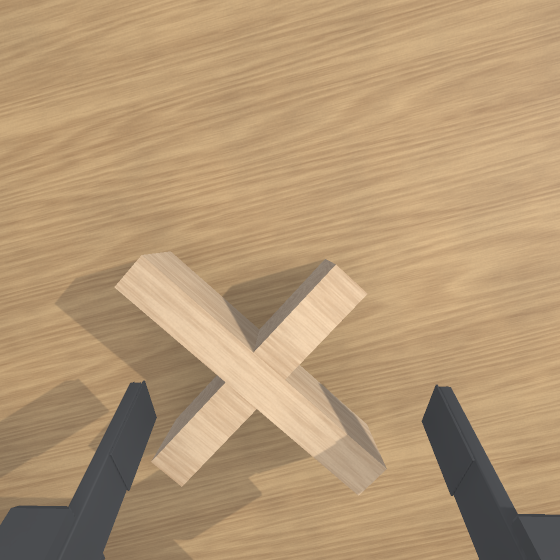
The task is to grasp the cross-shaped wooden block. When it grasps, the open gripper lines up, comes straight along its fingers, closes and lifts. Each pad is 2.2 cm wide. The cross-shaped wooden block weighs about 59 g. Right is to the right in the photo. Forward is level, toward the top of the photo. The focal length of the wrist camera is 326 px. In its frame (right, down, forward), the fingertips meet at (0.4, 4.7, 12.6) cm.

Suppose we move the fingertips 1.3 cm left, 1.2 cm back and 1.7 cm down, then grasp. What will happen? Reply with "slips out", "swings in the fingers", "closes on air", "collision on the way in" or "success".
success

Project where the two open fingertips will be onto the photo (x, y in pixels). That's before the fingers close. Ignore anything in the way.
(140, 406) and (381, 409)

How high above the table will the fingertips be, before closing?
0.9 cm
